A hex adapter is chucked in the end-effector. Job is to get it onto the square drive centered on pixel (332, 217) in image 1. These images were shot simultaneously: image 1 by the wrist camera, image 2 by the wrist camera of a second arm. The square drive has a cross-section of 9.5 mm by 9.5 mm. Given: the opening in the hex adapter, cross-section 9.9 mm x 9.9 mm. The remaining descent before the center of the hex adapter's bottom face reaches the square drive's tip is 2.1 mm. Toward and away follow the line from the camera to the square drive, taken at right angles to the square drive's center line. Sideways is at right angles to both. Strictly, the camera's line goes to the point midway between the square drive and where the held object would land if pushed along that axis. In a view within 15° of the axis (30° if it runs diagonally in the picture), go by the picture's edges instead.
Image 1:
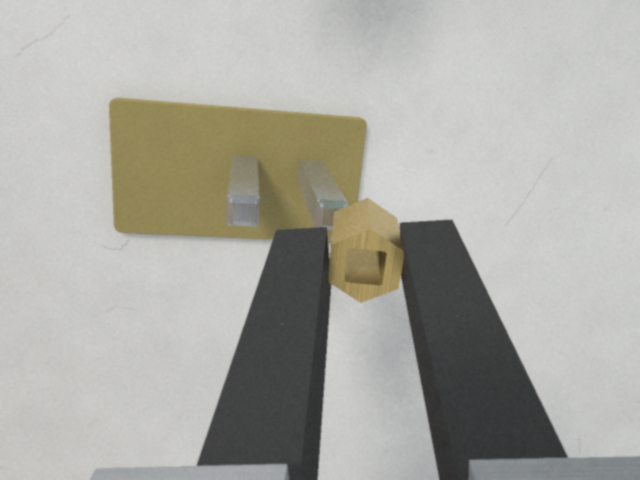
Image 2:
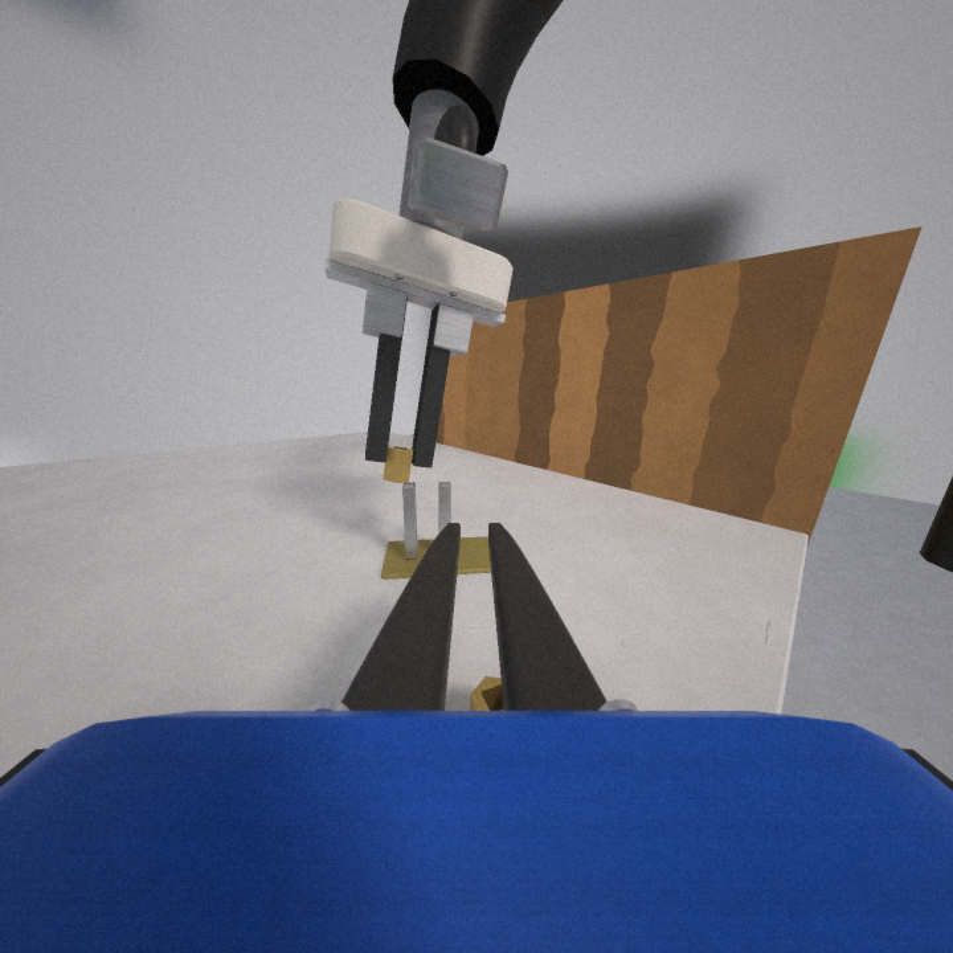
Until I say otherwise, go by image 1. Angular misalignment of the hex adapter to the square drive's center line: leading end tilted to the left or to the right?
Right

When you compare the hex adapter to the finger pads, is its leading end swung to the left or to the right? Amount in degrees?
0°

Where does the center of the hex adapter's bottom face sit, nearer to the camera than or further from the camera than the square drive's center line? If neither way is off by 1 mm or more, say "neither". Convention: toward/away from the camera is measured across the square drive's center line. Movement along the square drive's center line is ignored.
Further

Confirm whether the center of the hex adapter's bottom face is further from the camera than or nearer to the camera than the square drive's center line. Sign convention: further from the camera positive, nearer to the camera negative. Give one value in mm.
7.9
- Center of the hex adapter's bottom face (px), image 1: (363, 231)
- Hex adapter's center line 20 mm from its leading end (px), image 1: (365, 260)
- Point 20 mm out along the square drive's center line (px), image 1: (343, 240)
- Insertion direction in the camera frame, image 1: [-0.12, -0.34, 0.93]
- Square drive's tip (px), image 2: (409, 483)
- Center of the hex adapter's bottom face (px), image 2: (396, 479)
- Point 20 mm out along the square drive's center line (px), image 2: (408, 457)
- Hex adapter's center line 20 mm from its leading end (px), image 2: (399, 453)
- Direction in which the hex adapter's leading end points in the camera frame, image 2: [-0.18, 0.96, 0.19]
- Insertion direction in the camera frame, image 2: [-0.02, 0.96, 0.30]
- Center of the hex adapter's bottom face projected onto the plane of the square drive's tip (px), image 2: (396, 482)
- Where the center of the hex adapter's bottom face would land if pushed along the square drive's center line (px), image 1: (362, 228)

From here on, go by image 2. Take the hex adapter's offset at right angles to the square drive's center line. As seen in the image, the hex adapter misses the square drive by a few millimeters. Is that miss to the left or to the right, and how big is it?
To the left, 9.3 mm

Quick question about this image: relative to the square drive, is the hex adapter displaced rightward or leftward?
It's displaced leftward.
